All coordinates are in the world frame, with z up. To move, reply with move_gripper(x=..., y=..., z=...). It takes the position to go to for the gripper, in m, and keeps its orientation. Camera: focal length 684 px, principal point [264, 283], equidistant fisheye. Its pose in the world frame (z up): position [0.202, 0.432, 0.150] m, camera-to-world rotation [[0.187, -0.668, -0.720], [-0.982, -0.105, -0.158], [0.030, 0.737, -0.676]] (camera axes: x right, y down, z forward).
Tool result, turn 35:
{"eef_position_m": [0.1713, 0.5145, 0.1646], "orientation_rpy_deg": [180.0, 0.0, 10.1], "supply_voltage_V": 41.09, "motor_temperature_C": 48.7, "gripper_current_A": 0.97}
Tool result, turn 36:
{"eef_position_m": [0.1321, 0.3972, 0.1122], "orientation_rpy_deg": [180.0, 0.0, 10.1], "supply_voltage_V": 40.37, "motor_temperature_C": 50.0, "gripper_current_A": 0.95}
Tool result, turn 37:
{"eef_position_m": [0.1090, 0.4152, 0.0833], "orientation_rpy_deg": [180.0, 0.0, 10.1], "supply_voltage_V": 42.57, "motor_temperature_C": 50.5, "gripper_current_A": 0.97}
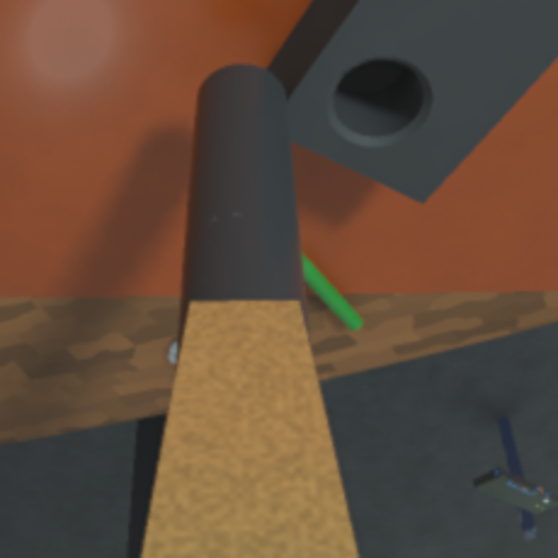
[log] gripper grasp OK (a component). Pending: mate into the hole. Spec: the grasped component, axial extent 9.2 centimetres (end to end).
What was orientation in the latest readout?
[180.0, 0.0, 10.1]
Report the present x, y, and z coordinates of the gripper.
[0.1090, 0.4152, 0.0833]
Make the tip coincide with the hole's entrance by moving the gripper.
move_gripper(x=0.1143, y=0.3795, z=0.0817)
